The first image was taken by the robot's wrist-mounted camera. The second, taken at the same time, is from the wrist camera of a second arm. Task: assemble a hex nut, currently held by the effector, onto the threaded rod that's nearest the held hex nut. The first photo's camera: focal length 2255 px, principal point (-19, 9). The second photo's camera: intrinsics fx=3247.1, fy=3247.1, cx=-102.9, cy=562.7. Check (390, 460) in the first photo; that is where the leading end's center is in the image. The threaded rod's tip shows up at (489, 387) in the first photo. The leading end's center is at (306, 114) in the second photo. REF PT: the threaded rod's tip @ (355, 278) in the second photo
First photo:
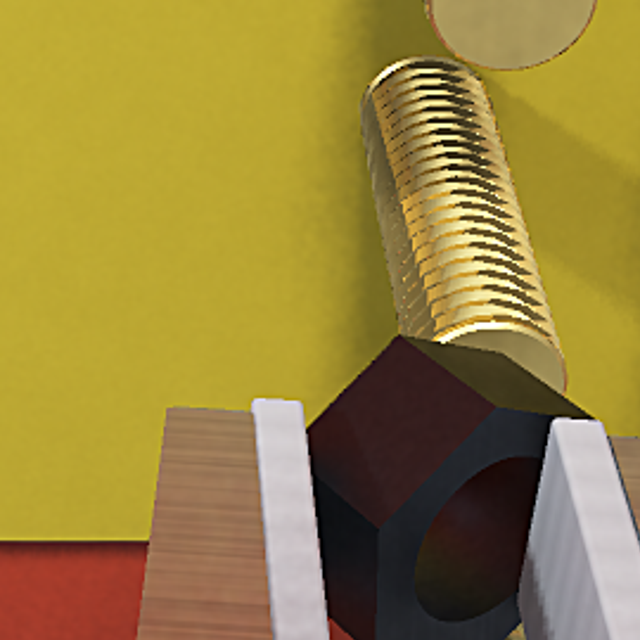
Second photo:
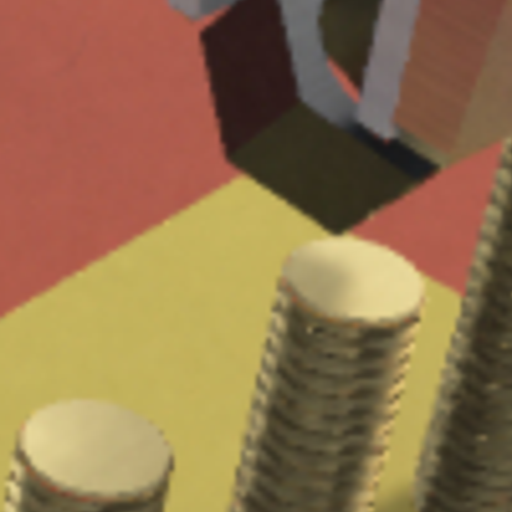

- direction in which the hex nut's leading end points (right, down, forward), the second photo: [-0.50, 0.36, 0.79]
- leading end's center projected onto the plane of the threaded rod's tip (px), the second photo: (282, 222)
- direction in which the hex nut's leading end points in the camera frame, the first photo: [-0.51, -0.37, 0.78]

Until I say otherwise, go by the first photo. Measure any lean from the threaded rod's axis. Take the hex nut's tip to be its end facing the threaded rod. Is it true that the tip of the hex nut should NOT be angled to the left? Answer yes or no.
yes

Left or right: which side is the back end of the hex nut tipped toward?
Right
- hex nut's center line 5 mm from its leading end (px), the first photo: (461, 517)

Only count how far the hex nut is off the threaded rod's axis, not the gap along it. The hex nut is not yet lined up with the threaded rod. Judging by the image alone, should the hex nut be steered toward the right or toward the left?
Toward the right

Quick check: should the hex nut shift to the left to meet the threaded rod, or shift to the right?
It should shift to the right.

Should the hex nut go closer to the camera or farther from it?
Farther
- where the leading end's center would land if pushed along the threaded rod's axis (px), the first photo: (376, 371)

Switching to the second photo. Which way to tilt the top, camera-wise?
Away from the camera.

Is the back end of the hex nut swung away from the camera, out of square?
No

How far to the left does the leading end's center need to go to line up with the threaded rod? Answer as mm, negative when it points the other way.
-4.4

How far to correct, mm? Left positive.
-4.4 mm
